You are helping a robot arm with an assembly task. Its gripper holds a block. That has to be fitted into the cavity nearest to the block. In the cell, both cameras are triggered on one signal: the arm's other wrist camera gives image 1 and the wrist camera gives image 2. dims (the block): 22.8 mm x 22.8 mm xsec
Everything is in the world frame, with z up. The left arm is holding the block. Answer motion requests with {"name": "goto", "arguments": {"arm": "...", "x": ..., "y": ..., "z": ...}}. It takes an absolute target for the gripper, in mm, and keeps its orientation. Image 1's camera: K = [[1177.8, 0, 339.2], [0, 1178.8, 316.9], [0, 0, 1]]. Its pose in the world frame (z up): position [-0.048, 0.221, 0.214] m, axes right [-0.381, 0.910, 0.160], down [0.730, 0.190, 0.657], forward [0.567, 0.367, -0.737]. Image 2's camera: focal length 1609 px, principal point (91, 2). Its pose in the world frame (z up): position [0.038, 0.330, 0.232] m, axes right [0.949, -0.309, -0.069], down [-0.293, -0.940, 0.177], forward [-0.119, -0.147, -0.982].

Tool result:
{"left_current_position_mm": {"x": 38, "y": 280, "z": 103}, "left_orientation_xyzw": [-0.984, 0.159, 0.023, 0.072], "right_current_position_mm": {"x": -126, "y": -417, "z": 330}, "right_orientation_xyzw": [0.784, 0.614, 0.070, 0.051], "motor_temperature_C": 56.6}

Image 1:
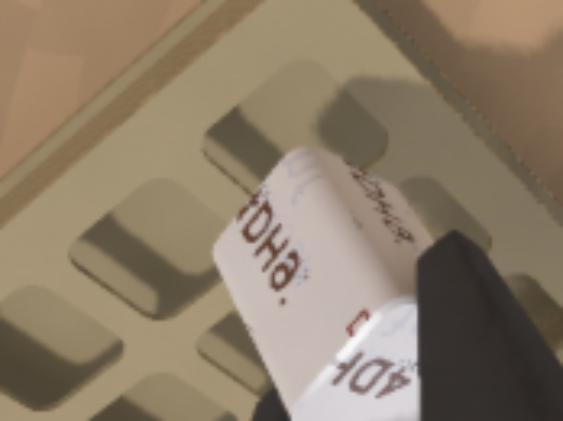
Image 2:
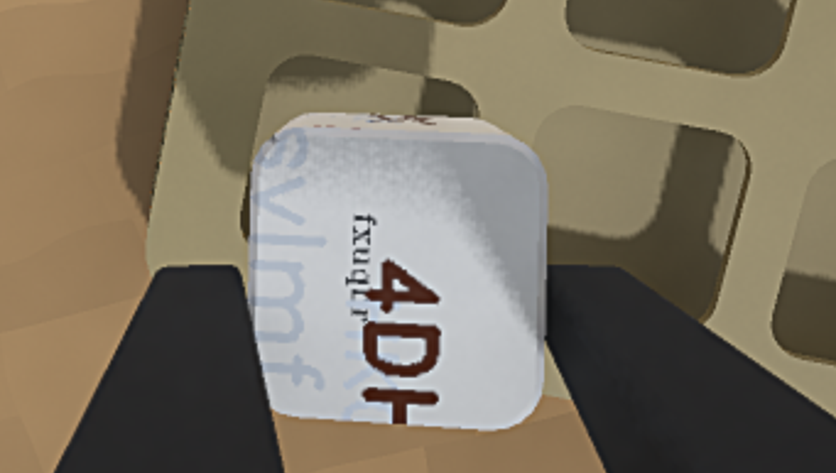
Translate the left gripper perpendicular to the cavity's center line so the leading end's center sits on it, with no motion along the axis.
{"name": "goto", "arguments": {"arm": "left", "x": 37, "y": 281, "z": 103}}

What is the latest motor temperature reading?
56.6 C

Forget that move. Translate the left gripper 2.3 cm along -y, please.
{"name": "goto", "arguments": {"arm": "left", "x": 38, "y": 257, "z": 103}}
